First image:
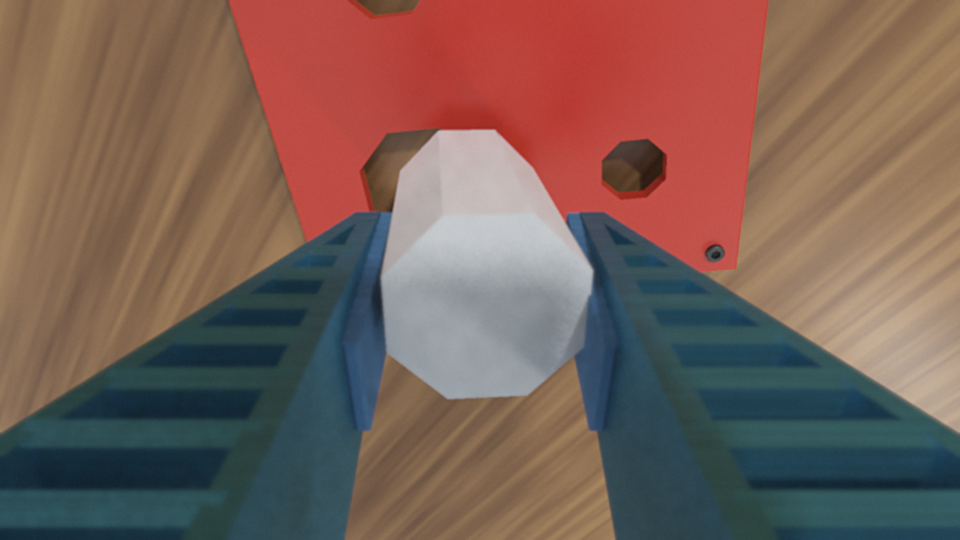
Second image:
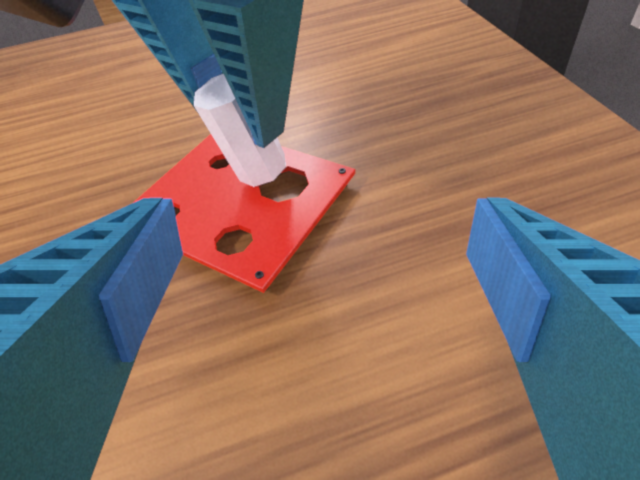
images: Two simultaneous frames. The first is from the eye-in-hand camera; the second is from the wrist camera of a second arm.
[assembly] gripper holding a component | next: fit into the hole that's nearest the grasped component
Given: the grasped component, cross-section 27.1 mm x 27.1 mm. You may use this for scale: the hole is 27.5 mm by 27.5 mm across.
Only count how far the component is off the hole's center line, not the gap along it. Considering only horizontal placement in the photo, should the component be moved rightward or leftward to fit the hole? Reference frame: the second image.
It should be moved rightward.
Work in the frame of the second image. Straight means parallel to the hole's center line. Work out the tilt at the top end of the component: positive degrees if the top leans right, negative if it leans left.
-11°
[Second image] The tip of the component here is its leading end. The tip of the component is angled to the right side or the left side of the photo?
It is angled to the right side.
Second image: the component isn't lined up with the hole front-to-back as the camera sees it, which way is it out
back, away from the camera
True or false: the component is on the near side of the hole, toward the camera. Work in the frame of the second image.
False
